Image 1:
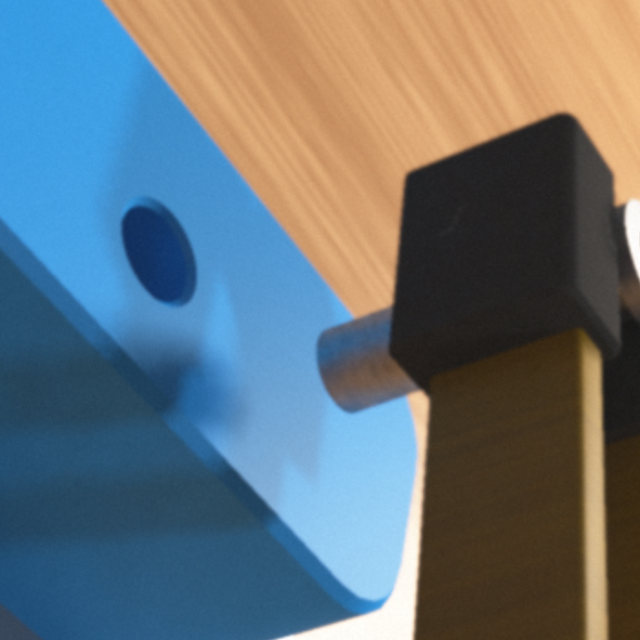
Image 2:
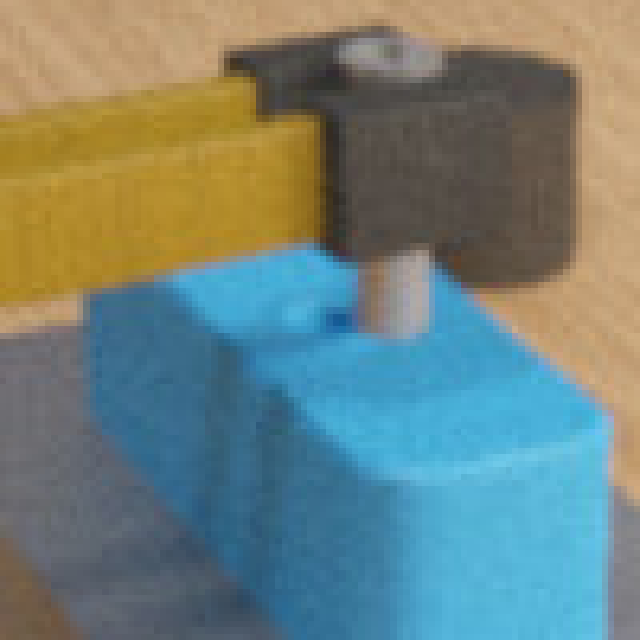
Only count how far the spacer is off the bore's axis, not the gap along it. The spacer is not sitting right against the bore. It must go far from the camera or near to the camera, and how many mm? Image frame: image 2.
Far from the camera, by 17 mm.

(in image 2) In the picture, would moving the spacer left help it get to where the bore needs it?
Yes

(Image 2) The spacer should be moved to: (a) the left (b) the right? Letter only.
a
